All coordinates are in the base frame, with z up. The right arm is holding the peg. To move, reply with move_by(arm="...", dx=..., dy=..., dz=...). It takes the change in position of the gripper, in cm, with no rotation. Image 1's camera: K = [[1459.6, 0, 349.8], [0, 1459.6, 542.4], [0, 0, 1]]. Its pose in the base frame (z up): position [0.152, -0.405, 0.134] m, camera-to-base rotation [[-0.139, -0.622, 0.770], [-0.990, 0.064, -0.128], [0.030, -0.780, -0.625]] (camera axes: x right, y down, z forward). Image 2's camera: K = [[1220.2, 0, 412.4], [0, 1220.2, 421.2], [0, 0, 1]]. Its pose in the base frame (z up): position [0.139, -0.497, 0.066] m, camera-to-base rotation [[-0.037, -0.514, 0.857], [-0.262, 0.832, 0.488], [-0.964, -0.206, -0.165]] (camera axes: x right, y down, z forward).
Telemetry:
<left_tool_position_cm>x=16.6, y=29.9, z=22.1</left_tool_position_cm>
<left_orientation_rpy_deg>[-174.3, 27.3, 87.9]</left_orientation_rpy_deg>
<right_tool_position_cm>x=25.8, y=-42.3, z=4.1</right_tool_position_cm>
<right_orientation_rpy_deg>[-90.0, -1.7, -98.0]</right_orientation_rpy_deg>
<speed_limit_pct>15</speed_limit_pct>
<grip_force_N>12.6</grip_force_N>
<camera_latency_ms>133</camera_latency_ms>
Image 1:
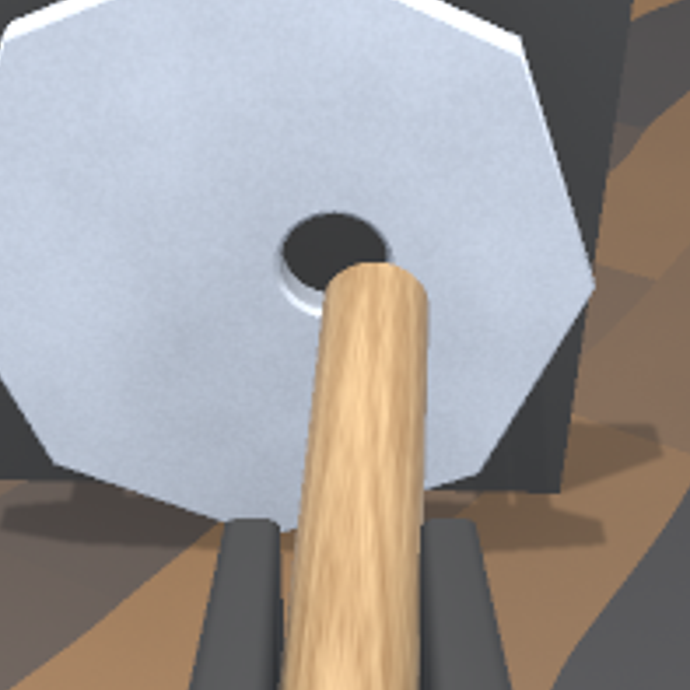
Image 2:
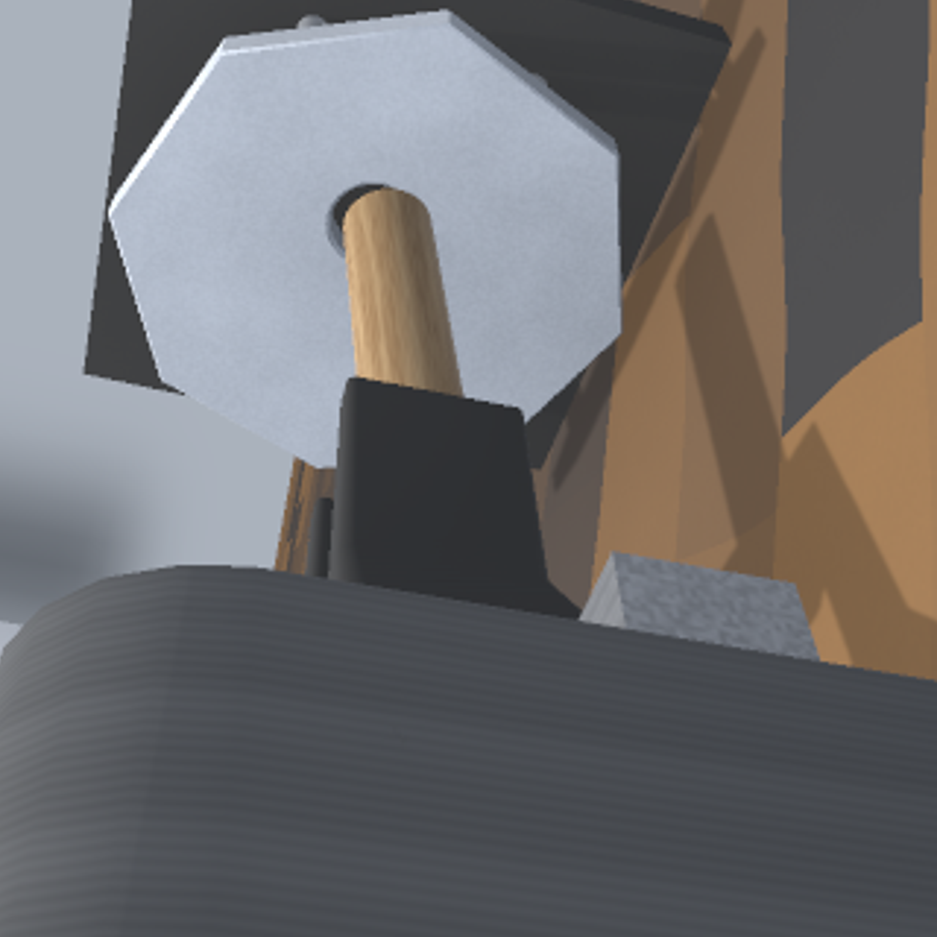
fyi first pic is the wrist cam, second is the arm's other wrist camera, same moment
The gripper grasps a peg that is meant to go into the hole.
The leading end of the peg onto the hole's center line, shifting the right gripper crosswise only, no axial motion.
move_by(arm="right", dx=0.1, dy=0.5, dz=0.1)
